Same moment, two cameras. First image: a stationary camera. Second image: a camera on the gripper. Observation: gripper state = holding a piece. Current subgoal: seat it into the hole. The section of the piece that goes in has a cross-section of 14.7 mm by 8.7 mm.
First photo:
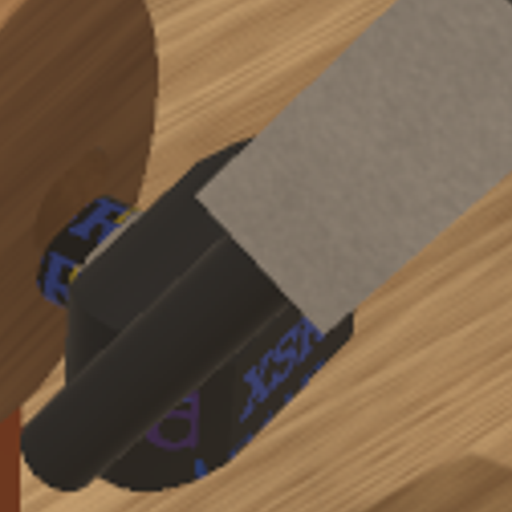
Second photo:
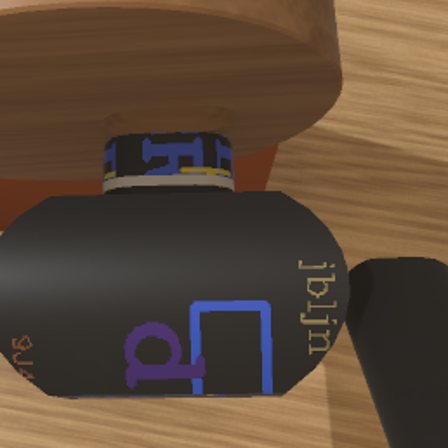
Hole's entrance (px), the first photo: (71, 200)
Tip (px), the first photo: (74, 245)
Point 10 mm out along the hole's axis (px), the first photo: (151, 230)
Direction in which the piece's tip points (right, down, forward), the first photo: [-0.78, -0.42, 0.46]
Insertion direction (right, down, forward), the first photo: [-0.81, -0.35, 0.47]
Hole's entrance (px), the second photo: (169, 120)
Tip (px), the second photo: (167, 141)
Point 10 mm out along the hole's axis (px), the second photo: (174, 209)
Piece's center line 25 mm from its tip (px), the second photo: (170, 365)
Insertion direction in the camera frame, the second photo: [-0.06, -0.95, 0.31]
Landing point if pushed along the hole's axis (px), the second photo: (167, 136)
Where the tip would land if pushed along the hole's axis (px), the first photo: (69, 243)

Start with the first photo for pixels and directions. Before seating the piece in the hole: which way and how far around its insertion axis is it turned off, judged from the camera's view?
counterclockwise 4°

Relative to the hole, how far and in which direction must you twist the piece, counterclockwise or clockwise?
Twist it 4° clockwise.

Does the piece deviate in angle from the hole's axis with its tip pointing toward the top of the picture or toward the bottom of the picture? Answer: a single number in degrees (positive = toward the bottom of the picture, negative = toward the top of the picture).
-4

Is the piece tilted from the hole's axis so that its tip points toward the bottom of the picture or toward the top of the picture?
Up

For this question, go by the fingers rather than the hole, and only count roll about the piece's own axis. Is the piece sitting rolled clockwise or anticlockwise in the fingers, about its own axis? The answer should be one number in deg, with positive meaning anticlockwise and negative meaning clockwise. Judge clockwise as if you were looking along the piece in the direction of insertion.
4

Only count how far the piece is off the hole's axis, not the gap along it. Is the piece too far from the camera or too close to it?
Too far from the camera, by 3 mm.

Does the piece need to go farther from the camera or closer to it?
Closer to the camera, by 3 mm.

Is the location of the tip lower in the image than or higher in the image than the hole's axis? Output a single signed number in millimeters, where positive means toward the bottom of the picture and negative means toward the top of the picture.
4
